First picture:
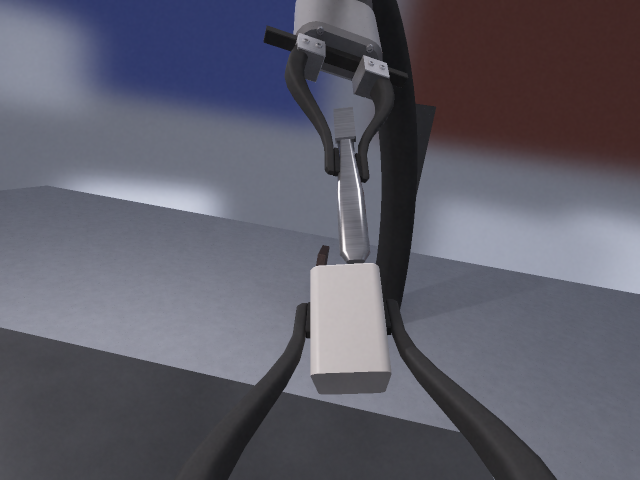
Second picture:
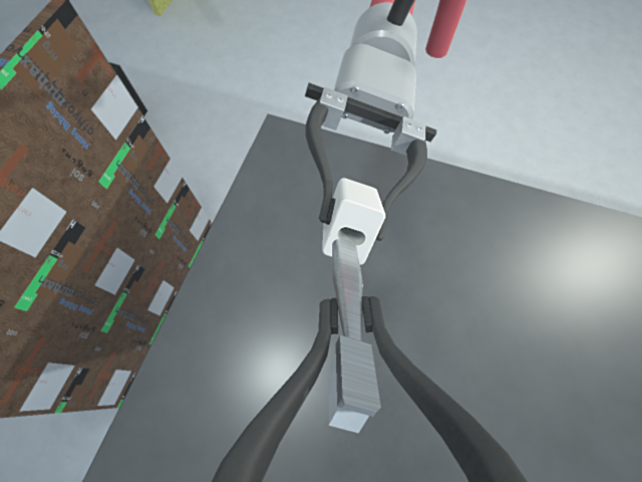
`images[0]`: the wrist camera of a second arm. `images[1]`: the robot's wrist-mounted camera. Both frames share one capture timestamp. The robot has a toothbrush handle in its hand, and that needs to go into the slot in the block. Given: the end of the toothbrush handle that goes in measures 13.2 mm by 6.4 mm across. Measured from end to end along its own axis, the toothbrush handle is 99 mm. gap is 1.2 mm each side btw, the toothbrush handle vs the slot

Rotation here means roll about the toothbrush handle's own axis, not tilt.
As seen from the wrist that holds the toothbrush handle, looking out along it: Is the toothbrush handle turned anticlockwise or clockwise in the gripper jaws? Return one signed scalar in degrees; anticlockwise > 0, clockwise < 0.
-25.4
